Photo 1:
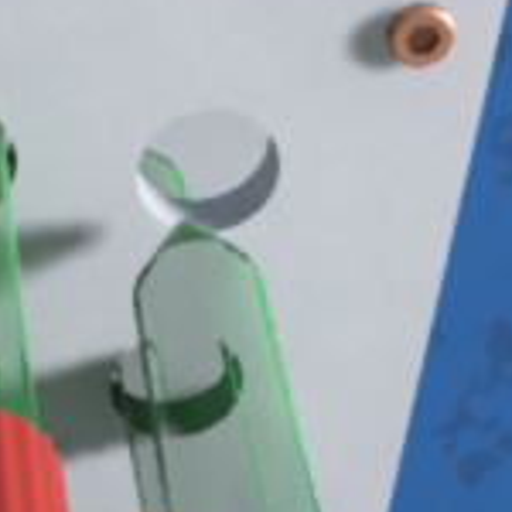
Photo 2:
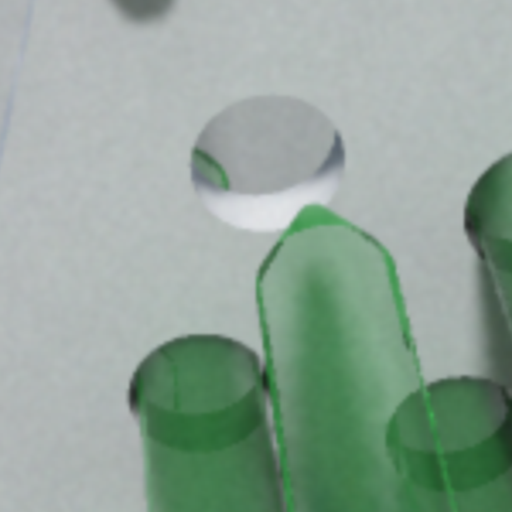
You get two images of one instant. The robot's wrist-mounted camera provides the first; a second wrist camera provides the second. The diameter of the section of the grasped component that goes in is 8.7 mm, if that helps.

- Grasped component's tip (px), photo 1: (185, 233)
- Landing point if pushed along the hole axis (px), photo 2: (307, 193)
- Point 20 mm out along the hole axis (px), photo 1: (254, 336)
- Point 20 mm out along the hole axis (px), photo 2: (301, 334)
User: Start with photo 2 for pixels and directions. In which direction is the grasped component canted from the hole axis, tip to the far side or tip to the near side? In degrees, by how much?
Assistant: Near side, 1°
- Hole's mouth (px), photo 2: (267, 163)
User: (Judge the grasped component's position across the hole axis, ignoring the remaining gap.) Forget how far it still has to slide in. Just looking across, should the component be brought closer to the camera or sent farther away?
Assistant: closer
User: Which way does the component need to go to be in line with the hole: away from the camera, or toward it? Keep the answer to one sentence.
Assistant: It needs to go toward the camera.
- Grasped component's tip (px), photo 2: (313, 217)
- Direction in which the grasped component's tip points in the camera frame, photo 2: [-0.01, -0.56, 0.83]
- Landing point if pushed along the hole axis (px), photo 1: (180, 209)
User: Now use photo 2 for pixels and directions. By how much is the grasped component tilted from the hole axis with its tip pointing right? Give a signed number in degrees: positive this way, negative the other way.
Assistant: 1
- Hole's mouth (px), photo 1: (208, 172)
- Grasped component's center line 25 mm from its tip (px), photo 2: (360, 459)
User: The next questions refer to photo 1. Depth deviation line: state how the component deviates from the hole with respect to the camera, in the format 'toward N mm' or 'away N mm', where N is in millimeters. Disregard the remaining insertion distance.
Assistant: away 2.4 mm
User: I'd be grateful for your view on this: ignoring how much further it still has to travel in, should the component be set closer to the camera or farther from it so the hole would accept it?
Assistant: closer
